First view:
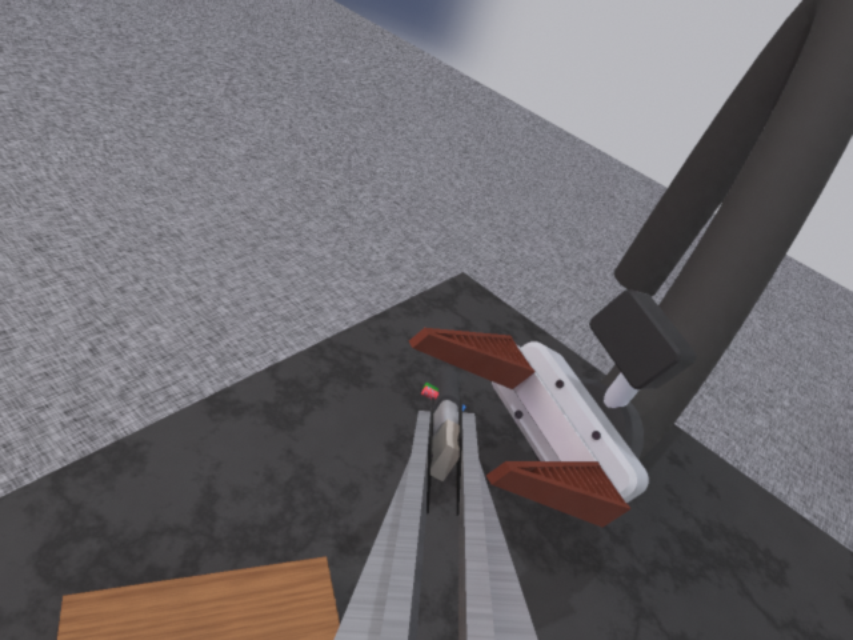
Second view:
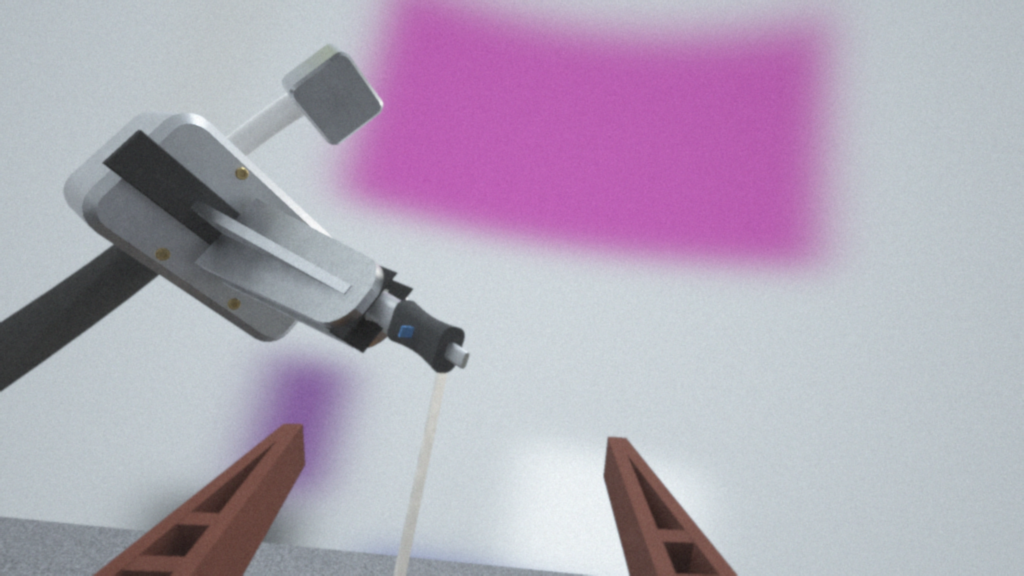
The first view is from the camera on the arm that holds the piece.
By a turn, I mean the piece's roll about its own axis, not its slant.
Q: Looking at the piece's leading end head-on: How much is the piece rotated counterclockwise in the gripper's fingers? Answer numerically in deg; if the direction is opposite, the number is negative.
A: 29
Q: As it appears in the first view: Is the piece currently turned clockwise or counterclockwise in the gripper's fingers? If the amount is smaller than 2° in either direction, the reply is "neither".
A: clockwise
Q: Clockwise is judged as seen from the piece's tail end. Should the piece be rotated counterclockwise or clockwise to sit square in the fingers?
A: counterclockwise
